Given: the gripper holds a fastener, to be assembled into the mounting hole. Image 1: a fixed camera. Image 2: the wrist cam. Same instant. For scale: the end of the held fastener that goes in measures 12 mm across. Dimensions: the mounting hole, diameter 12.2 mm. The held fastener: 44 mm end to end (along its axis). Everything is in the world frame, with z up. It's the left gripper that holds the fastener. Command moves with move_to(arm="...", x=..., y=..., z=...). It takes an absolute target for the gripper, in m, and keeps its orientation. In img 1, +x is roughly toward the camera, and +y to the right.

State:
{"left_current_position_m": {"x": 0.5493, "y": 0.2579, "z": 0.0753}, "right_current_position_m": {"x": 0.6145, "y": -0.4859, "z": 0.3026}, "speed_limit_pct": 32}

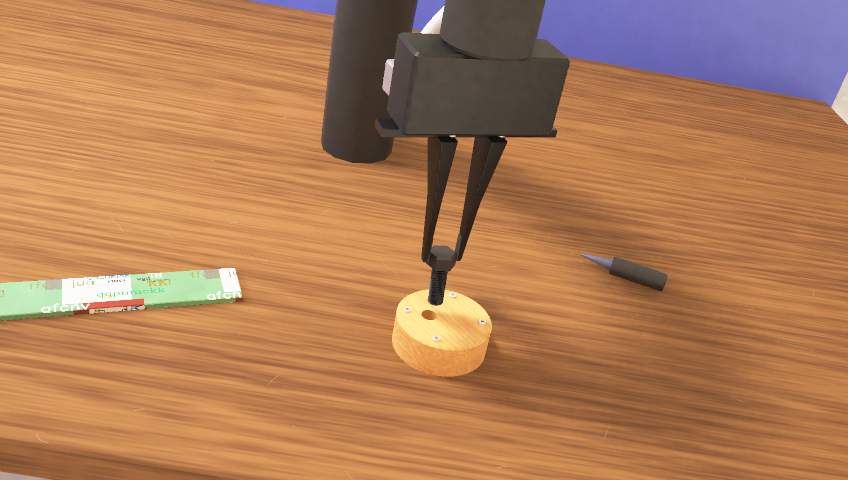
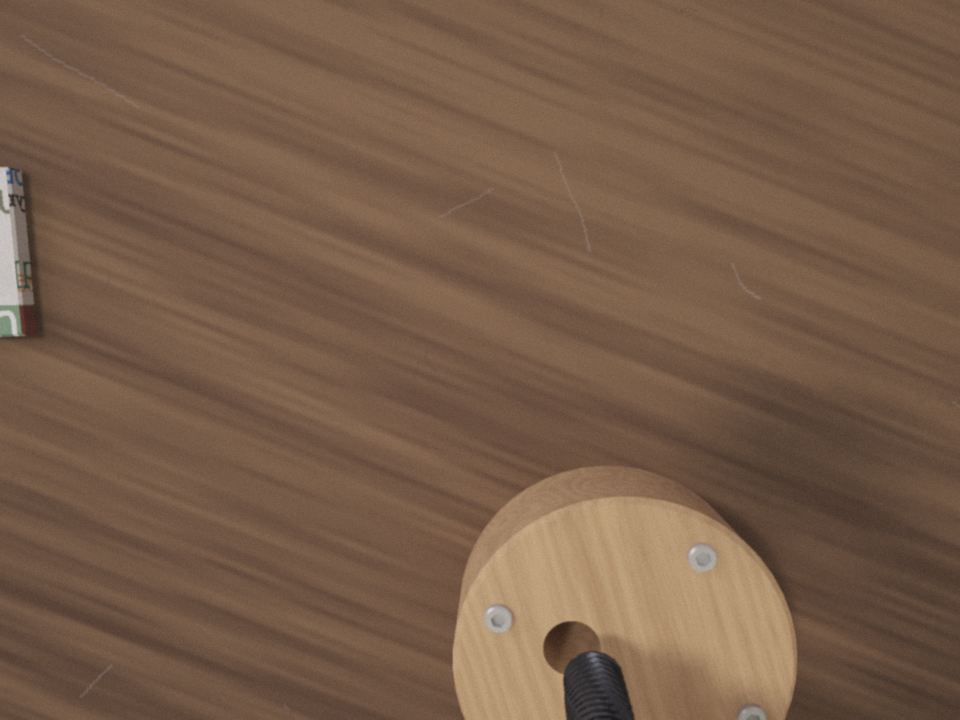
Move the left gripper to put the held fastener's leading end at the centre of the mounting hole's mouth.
move_to(arm="left", x=0.5506, y=0.2553, z=0.0631)
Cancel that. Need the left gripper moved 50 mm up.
move_to(arm="left", x=0.5493, y=0.2579, z=0.1253)
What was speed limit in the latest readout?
32%
